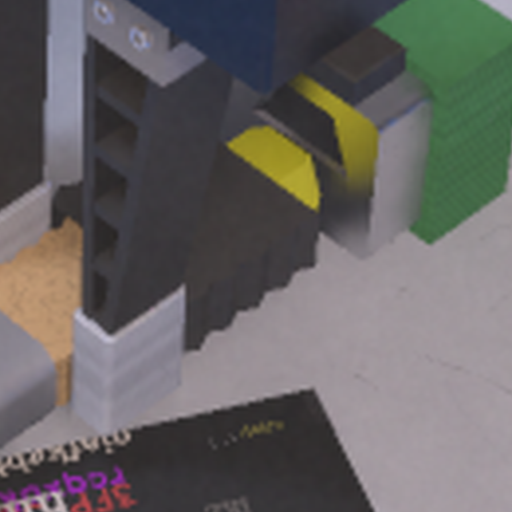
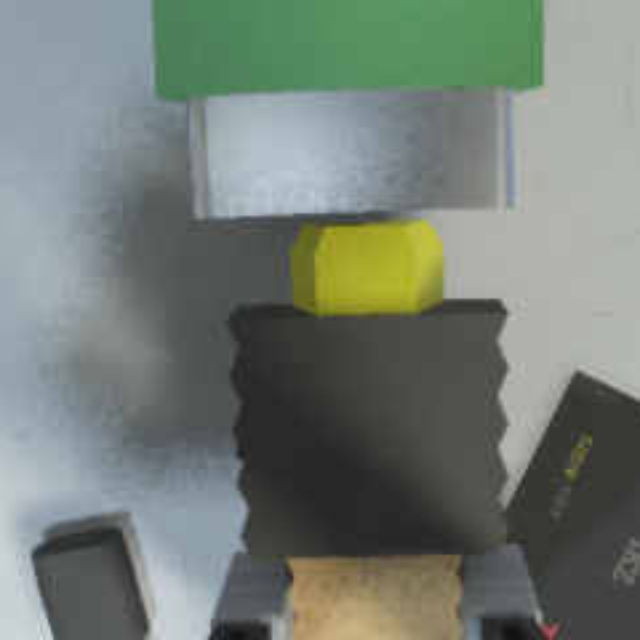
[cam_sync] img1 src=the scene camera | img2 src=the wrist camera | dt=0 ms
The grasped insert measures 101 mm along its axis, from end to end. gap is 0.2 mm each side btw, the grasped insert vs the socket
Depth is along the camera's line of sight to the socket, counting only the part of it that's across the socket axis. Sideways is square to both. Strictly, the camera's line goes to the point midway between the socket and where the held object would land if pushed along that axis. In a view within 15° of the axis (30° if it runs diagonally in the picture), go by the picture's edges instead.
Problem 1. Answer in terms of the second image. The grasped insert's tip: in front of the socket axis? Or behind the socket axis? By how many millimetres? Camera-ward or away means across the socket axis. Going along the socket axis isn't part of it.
Behind, 8 mm
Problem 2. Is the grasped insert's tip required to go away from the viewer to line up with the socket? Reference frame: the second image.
No
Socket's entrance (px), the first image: [301, 120]
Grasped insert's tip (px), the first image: [288, 157]
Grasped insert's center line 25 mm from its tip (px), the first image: [192, 223]
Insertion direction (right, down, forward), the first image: [0.78, -0.47, 0.41]
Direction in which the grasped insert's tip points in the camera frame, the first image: [0.78, -0.47, 0.41]
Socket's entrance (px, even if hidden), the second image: [363, 205]
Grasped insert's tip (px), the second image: [365, 223]
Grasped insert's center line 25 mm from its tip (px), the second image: [370, 405]
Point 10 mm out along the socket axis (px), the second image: [365, 283]
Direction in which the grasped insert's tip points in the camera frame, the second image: [-0.02, -0.92, -0.39]
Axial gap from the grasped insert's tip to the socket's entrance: 3 mm
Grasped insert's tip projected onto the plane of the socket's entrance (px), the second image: [364, 202]
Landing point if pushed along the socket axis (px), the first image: [299, 149]
